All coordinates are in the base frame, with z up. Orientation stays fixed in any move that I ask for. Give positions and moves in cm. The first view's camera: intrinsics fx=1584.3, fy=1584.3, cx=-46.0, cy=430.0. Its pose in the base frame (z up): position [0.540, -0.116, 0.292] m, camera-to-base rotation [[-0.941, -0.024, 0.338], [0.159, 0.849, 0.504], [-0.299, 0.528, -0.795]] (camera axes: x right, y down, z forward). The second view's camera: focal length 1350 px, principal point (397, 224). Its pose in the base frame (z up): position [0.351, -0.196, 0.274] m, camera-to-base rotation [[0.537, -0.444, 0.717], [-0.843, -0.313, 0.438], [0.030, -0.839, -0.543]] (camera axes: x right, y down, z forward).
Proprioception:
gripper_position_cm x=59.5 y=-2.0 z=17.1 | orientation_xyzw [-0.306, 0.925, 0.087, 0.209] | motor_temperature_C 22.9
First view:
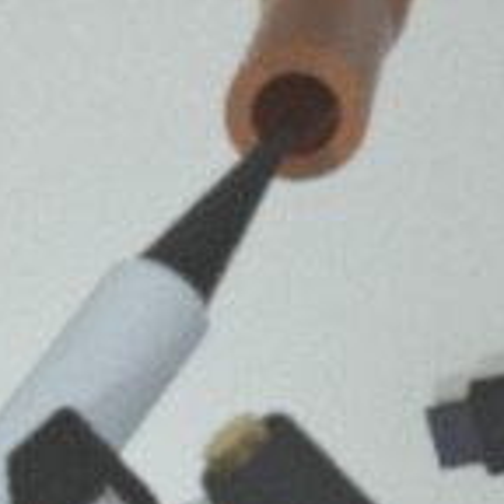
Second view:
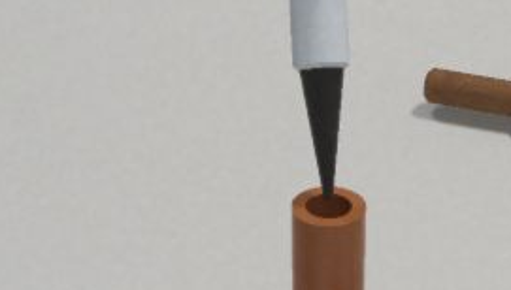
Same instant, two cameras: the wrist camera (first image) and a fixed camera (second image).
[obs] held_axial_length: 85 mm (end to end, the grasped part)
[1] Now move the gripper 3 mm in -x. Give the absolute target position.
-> x=59.2 y=-2.0 z=17.1
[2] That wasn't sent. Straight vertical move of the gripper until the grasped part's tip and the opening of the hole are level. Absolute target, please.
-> x=59.5 y=-2.0 z=16.9
